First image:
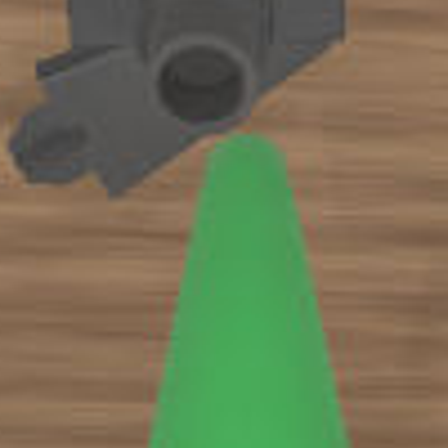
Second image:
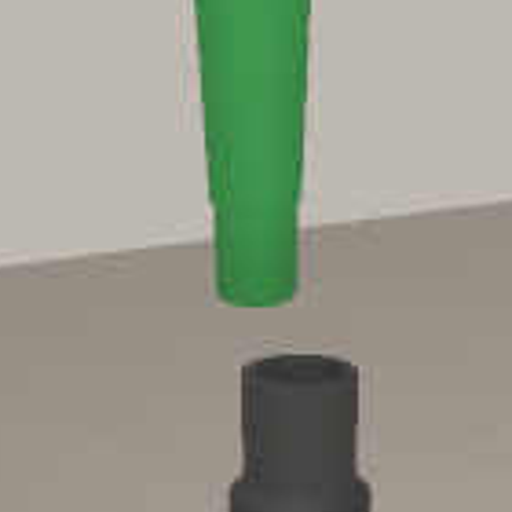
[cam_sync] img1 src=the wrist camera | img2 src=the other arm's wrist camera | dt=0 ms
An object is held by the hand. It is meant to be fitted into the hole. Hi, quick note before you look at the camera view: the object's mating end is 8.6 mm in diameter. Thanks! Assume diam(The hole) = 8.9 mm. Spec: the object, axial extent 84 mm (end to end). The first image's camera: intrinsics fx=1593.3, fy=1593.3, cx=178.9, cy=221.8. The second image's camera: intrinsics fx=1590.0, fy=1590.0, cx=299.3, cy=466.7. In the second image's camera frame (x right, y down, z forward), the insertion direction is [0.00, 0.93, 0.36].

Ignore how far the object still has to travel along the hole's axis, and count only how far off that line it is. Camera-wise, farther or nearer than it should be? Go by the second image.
Farther
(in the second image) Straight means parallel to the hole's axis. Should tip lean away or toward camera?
toward
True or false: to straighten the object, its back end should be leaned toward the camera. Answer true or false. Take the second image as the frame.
false
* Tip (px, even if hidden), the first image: [246, 171]
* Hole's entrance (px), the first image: [201, 86]
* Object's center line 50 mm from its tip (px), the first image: [247, 389]
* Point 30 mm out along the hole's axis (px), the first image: [194, 223]
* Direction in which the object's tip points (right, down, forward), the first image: [0.04, -0.35, 0.93]
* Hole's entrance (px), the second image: [299, 371]
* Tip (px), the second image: [256, 292]
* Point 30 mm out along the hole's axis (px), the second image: [299, 73]
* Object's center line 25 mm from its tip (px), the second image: [253, 55]
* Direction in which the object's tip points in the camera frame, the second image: [0.00, 0.87, 0.49]
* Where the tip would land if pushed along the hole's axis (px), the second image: [257, 351]
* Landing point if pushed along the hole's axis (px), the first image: [245, 144]
